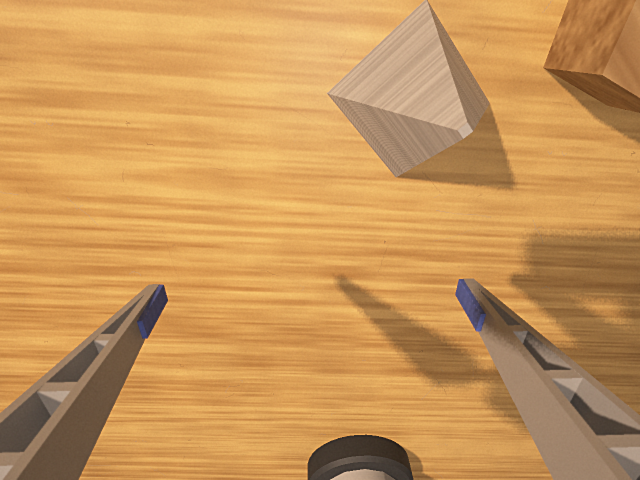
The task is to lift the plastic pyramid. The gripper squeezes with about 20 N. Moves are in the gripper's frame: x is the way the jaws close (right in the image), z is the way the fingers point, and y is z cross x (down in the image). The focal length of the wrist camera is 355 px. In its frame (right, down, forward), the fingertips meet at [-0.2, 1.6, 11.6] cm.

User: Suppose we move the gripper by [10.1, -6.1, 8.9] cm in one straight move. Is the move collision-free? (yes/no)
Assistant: no

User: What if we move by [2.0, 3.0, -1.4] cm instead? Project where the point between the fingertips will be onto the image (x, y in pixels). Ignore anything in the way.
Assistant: [373, 385]

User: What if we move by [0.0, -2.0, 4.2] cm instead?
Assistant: [311, 185]

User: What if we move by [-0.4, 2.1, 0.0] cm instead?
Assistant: [301, 336]

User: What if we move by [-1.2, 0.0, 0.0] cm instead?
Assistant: [276, 290]

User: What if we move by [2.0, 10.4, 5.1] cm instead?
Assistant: [347, 376]

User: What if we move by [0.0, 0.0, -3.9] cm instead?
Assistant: [314, 391]

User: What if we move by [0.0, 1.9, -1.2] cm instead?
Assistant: [313, 357]

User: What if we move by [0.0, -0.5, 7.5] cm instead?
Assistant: [311, 190]
